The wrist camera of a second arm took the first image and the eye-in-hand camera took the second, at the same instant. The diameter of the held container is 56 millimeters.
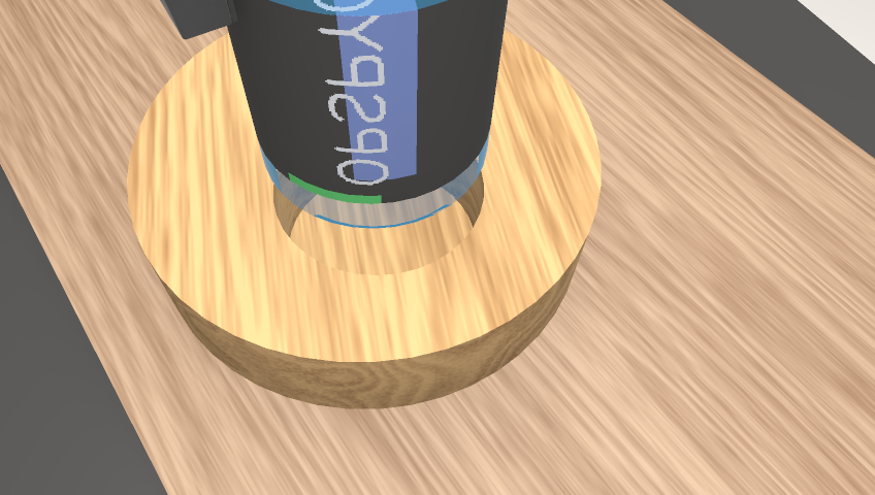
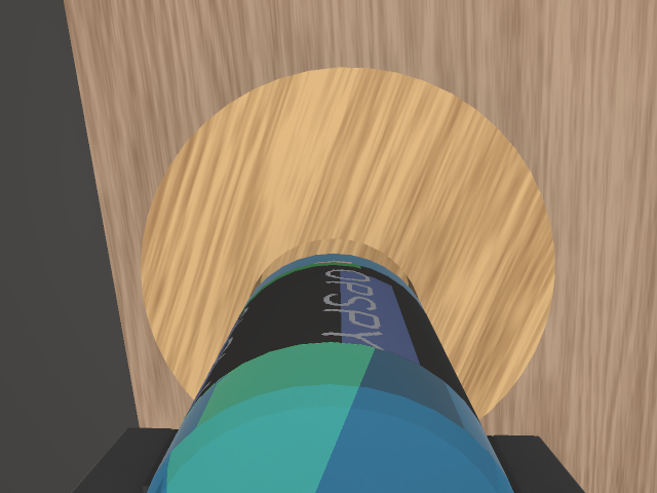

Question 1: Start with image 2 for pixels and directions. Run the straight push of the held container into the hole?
Yes. It's lined up and straight, so push it straight in.
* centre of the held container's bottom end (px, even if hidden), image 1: (375, 141)
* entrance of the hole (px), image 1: (379, 185)
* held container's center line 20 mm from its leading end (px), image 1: (372, 82)
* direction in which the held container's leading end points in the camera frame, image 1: [-0.03, 0.54, 0.84]
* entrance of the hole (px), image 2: (333, 324)
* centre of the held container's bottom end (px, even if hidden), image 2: (333, 345)
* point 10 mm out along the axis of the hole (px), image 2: (333, 337)
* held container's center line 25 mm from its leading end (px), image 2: (332, 389)
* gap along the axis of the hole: 17.2 mm
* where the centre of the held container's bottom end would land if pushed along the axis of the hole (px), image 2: (333, 323)
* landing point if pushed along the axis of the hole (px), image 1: (378, 183)
